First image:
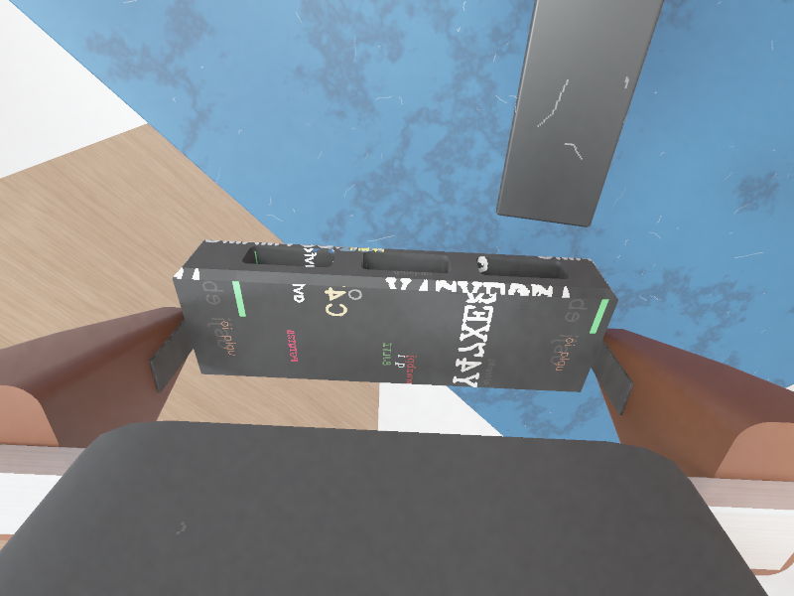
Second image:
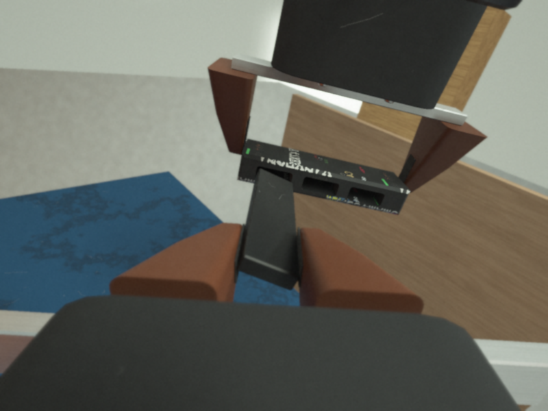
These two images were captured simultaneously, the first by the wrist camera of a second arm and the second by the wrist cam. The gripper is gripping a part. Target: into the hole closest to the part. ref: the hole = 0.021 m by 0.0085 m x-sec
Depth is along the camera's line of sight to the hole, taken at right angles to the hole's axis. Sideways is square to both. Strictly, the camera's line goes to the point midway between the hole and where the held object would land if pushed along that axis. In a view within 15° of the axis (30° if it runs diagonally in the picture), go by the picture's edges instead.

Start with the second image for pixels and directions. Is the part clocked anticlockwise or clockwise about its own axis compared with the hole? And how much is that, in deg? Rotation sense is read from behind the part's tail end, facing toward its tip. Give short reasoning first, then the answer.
Across its tip, its midline runs from x=258, y=173 to x=289, y=187
Matched to the hole, that would run from x=257, y=177 to x=290, y=184
So it's rolled about 13° clockwise
=> 13 degrees clockwise

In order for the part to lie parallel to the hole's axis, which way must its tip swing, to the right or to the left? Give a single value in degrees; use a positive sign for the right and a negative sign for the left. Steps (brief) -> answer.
Tip at x=273, y=180
50 mm back along its center line: x=270, y=232
If it were straight, that would be at x=270, y=232
The difference has a component of 0.0 px to the left
At about 2.68 px/mm, that's 0.0 / 2.68 = 0.0 mm
Its tail end leans asin(0.0 / 50) = 0° that way
=> 0

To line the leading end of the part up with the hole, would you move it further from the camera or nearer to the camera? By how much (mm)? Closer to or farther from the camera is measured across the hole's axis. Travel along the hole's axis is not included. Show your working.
The second image: tip at x=273, y=180, hole at x=273, y=176
The first image: tip at x=541, y=215, hole at x=521, y=267
Let g be the gap along the axis, d the offset away from the second image's camera, and s the offset to the right in the second image
s ≈ 0.3 mm
In the second image it looks 2.2 mm out along the axis: 0.37 g + 0.93 d = 2.2
In the first image it looks 11.5 mm out along the axis: 0.87 g + 0.43 d - 0.23 s = 11.5
Solving: g = 15.1 mm, d = -3.6 mm
=> 3.6 mm further

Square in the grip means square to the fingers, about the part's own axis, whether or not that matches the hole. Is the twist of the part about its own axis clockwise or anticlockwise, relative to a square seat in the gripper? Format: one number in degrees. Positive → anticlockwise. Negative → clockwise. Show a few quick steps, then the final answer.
Across its tip, its midline runs from x=258, y=173 to x=289, y=187
Square in the fingers, that would run from x=256, y=179 to x=291, y=181
So it's rolled about 22° clockwise
=> -22
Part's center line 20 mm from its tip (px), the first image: x=566, y=115
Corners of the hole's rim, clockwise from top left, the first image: x=475, y=256, x=560, y=260, x=571, y=279, x=480, y=274
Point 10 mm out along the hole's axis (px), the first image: x=530, y=229
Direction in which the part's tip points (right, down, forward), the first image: [-0.04, 0.82, 0.58]
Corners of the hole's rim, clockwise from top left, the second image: x=257, y=165, x=293, y=173, x=289, y=187, x=254, y=179
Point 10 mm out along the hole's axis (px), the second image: x=273, y=183
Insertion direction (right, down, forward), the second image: [0.02, -0.46, 0.89]
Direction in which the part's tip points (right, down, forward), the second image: [0.02, -0.46, 0.89]
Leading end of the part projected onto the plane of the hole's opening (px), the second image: x=274, y=170
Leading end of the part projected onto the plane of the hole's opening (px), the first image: x=526, y=275

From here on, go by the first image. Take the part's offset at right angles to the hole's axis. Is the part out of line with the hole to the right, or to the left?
right

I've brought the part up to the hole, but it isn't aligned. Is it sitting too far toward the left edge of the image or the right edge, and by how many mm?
The right edge, 1.5 mm
